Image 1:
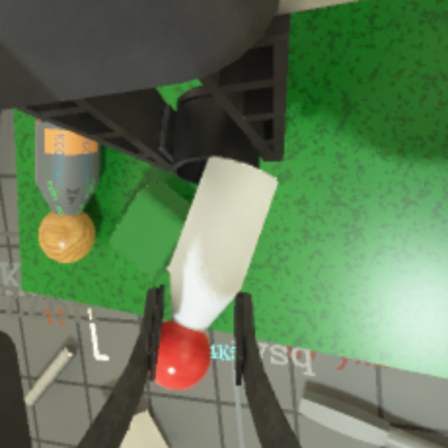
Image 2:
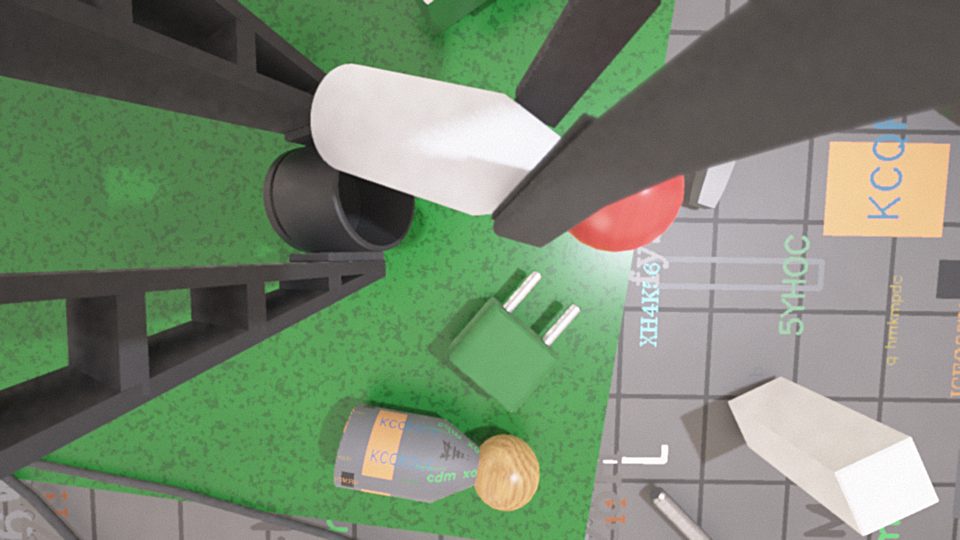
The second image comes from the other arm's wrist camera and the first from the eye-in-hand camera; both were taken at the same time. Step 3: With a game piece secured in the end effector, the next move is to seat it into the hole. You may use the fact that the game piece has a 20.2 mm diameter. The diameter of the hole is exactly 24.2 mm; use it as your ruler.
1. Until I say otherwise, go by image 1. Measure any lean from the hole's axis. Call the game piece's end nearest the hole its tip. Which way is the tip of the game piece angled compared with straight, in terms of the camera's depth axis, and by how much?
Toward the camera, 11°
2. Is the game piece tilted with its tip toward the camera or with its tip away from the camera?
It's tilted 11° with its tip toward the camera.
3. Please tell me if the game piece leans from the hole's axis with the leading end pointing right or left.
right
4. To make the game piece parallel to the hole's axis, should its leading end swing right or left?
left
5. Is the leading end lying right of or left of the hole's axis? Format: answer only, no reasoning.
right
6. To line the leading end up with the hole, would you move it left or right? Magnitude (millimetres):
8 mm left
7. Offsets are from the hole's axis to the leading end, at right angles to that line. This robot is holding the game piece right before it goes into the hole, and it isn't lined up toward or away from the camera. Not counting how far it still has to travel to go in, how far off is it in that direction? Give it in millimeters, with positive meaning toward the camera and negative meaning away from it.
+15 mm
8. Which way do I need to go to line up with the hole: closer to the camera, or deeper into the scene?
Deeper into the scene.
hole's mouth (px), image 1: (215, 173)
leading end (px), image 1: (243, 168)
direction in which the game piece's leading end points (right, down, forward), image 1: [0.34, -0.93, 0.12]
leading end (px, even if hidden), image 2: (351, 119)
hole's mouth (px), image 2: (379, 193)
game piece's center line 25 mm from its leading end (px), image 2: (457, 148)
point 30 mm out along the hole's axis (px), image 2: (497, 178)
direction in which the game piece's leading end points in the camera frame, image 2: [-0.86, -0.33, 0.38]
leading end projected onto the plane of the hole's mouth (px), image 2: (338, 123)
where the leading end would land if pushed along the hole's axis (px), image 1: (244, 156)
